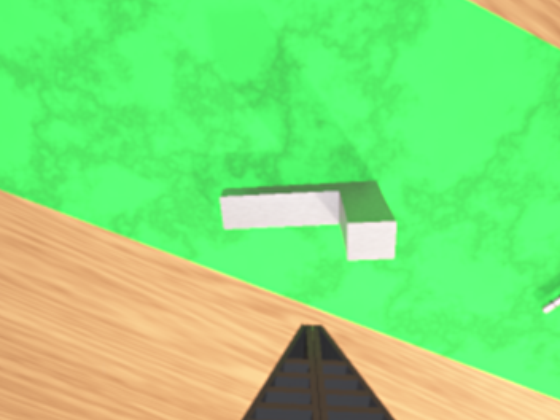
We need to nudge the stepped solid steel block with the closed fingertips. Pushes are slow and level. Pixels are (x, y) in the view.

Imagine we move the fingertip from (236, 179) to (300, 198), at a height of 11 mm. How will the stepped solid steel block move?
It slides, and turns counterclockwise by about 20° (seen from above).
